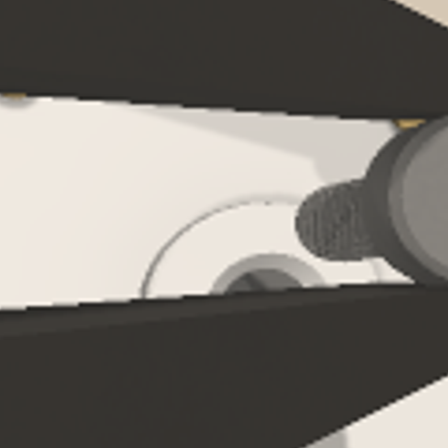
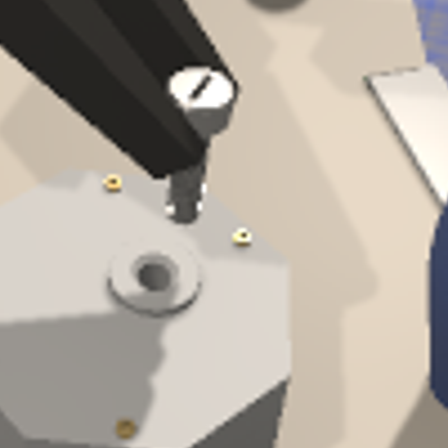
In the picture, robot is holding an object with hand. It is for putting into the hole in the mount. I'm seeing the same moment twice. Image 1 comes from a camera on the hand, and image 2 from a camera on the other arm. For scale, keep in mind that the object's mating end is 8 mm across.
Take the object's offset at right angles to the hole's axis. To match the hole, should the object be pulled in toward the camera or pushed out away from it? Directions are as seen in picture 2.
Pulled in
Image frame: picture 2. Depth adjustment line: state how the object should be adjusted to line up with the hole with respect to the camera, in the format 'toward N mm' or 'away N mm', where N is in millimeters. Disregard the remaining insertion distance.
toward 8 mm
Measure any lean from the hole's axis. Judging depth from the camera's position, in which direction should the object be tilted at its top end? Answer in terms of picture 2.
Toward the camera's position
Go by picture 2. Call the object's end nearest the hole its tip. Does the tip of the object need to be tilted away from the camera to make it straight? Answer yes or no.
yes
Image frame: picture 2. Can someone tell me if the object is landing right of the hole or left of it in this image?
It's landing right of it.
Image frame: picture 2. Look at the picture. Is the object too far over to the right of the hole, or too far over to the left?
right
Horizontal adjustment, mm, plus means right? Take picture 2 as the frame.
-5 mm
